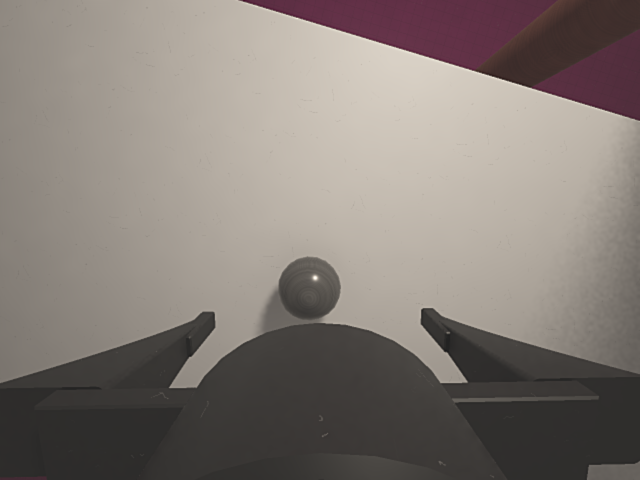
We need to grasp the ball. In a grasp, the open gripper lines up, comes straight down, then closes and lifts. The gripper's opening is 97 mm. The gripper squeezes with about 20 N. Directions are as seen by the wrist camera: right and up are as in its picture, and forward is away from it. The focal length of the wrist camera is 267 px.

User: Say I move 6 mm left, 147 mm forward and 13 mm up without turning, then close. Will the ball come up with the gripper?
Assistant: No

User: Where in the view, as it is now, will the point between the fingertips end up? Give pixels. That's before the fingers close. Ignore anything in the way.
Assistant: (313, 263)

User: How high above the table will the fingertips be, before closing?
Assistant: 26 mm

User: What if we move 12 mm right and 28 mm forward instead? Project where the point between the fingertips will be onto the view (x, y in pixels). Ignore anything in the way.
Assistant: (340, 304)

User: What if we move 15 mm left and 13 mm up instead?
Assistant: (287, 290)

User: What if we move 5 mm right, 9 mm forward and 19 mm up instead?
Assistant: (328, 275)

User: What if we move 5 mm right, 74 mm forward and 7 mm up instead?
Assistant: (325, 280)

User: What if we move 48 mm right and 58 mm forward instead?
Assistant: (388, 293)

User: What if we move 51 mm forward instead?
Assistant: (318, 295)

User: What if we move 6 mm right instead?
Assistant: (331, 318)

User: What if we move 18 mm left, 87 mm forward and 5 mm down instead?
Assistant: (297, 291)
